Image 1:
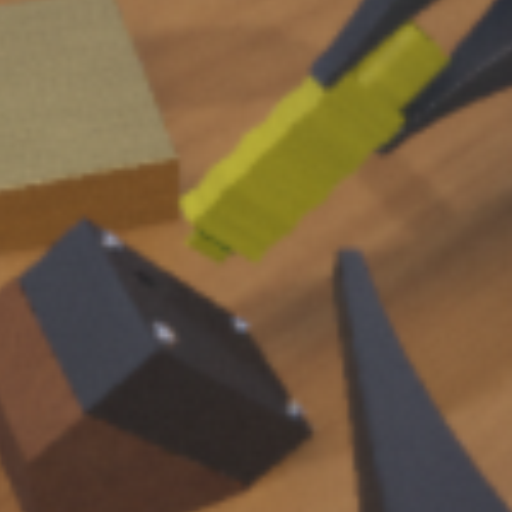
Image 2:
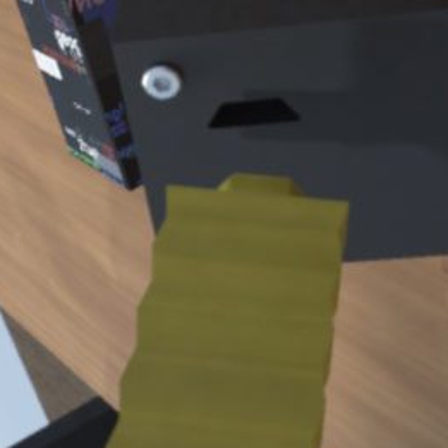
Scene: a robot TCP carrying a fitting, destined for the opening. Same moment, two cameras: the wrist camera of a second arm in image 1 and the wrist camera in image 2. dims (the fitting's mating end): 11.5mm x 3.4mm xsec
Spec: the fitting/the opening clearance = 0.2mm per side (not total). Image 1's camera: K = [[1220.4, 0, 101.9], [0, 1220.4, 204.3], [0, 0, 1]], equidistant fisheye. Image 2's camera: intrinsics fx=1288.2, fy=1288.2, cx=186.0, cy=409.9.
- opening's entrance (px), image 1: (149, 282)
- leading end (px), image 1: (200, 249)
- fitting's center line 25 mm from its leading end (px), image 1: (285, 169)
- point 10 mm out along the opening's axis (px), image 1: (184, 251)
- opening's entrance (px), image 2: (252, 112)
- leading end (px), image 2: (261, 185)
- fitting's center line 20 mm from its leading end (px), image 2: (240, 308)
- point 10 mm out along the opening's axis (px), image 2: (250, 162)
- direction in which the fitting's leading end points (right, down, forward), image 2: [0.16, -0.79, 0.59]
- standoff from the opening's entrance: 0.0128 m
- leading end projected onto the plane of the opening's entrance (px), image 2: (264, 121)
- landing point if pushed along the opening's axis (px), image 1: (156, 289)
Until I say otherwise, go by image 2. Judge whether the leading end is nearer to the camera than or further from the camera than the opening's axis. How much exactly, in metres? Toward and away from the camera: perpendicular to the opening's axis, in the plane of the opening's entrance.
0.0013 m further
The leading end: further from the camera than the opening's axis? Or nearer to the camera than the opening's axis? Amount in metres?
0.0013 m further
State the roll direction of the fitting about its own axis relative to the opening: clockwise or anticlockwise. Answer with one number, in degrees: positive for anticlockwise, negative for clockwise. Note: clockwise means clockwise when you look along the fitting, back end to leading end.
-8
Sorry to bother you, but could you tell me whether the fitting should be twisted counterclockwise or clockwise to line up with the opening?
Counterclockwise
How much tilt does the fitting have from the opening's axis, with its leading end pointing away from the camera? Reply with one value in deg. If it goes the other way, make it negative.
-4
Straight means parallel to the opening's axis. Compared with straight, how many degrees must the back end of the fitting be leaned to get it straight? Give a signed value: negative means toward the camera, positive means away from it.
-4°
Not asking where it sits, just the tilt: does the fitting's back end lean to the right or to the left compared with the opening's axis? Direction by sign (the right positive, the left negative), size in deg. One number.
-6
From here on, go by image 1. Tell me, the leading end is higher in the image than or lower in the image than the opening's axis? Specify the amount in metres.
0.0020 m lower
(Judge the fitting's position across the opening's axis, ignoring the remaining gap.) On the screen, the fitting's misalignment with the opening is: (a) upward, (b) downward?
(b) downward
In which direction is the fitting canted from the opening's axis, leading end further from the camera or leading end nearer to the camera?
further
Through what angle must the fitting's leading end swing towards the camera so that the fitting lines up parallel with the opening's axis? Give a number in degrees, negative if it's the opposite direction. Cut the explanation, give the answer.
+7
